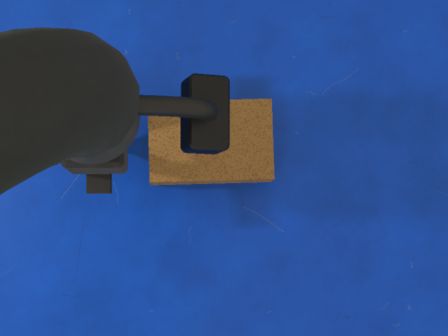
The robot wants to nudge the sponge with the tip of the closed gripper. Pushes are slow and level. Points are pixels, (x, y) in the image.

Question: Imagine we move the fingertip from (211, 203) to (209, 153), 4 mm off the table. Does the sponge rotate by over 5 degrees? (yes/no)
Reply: no
